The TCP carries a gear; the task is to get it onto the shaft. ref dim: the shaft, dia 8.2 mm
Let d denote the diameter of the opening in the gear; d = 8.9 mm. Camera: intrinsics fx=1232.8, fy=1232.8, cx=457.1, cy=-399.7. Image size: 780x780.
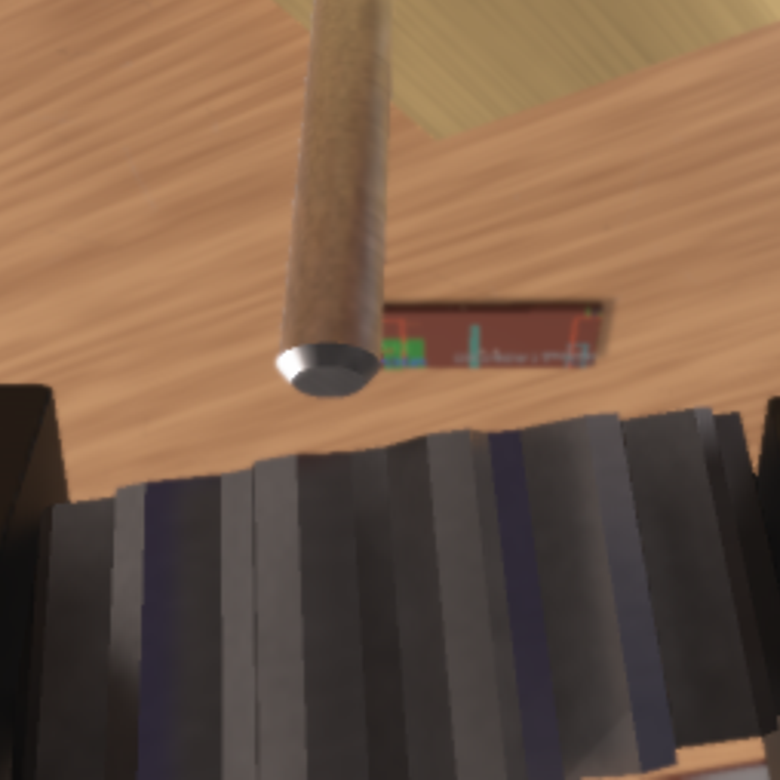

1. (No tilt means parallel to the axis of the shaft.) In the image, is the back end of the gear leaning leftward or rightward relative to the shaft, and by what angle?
Rightward, 7°
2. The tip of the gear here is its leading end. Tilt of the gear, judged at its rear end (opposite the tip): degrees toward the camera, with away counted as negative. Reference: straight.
-15°
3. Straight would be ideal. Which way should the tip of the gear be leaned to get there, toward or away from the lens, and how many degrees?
Away from the lens, 15°
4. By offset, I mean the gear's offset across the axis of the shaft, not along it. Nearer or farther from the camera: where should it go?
farther
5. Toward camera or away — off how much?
5 mm toward the camera.
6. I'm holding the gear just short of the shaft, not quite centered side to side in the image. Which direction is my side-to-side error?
Rightward.
